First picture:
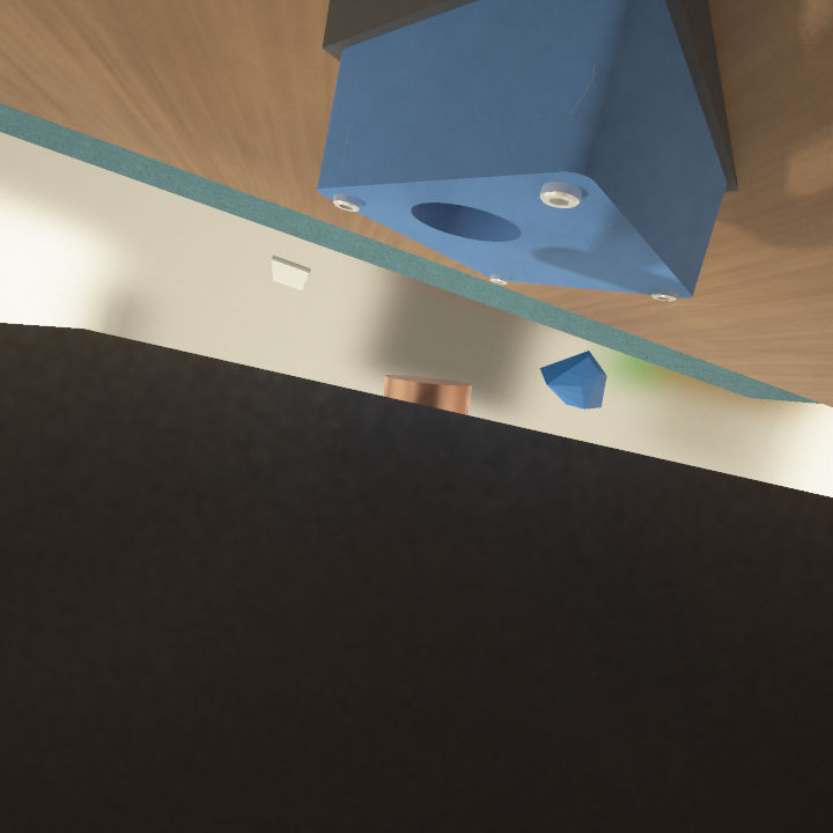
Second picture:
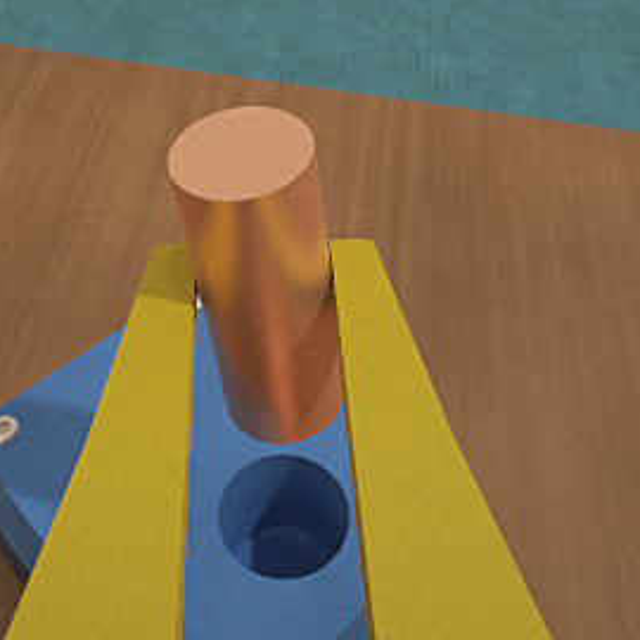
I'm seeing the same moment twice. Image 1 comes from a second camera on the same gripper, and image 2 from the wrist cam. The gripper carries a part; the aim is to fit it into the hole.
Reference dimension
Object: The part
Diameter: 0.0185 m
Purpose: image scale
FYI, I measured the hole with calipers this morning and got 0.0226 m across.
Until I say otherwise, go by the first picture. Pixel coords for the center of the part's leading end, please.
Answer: [428, 380]
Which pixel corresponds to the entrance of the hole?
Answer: [465, 223]
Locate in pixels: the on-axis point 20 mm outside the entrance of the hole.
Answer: [442, 322]
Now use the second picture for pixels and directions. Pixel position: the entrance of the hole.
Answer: [283, 513]
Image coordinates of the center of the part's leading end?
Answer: [285, 390]
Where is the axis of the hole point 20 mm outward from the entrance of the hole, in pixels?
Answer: [283, 440]
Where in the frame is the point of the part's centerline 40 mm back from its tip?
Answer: [248, 192]
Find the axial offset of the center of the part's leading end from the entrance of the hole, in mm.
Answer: 32.3 mm
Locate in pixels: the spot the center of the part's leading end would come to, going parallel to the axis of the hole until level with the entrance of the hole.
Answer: [285, 512]
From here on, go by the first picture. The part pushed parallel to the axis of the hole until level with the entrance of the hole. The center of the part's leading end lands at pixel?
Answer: [464, 223]
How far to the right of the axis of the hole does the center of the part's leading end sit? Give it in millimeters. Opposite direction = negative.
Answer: -0.3
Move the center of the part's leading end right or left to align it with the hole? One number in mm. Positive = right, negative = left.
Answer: +0.3
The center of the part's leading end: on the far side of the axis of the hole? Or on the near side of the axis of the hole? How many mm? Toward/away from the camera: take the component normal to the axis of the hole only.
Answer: Far side, 0.1 mm
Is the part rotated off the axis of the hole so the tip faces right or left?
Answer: Left
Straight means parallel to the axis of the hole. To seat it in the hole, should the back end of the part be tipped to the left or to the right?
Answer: left
